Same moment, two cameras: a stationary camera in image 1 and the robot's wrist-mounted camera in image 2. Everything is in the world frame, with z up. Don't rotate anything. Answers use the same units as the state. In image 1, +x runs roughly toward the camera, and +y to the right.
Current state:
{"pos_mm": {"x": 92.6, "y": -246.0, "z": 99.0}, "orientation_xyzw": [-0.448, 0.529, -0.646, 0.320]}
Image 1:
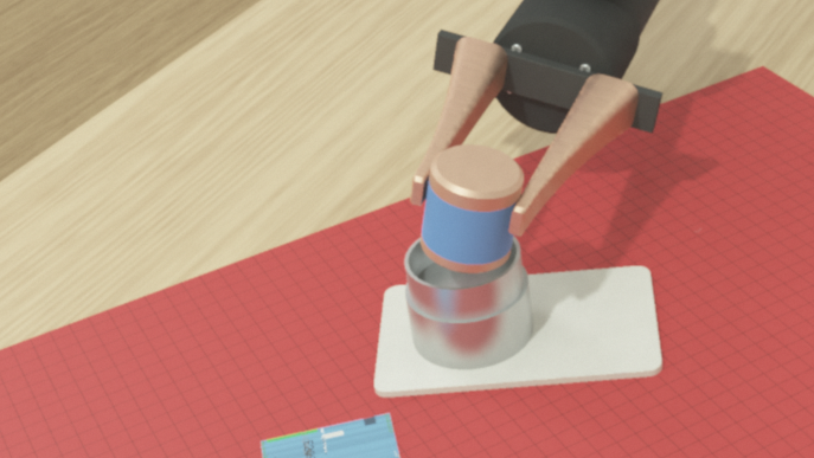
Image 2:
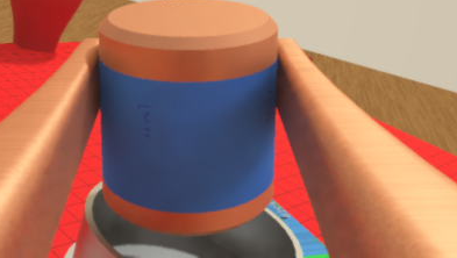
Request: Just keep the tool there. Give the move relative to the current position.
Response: {"x": 0.0, "y": 0.0, "z": 0.0}

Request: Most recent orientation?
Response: [-0.448, 0.529, -0.646, 0.320]
